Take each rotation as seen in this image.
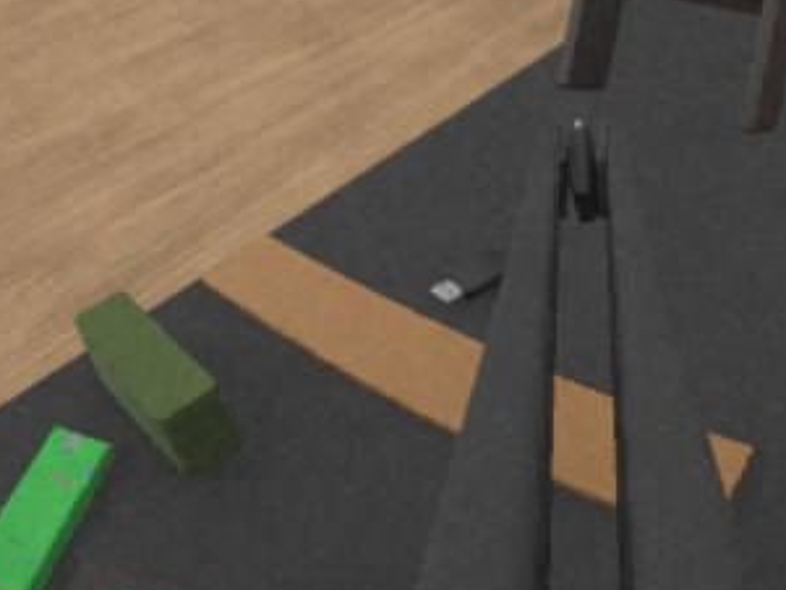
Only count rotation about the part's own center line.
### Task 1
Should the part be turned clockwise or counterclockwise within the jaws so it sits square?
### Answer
clockwise
